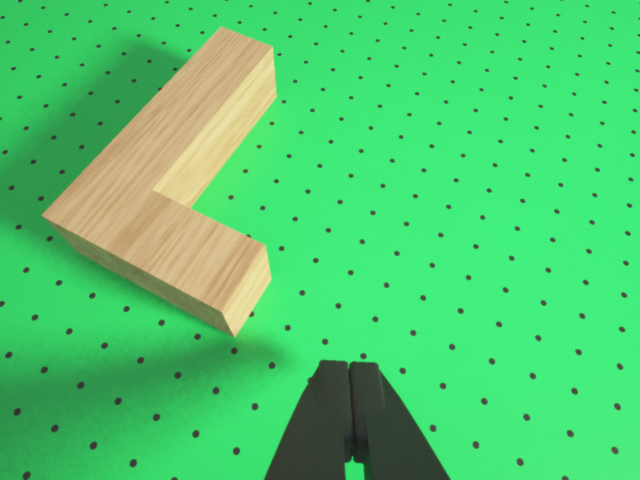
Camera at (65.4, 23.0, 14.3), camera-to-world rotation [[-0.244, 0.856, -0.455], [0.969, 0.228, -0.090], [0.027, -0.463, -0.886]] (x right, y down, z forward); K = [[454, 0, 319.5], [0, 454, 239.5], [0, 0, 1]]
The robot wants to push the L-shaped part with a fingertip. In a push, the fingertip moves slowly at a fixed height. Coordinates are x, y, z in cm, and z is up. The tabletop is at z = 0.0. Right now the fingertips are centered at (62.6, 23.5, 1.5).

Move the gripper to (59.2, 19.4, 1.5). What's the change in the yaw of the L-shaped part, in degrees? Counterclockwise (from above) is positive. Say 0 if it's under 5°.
0
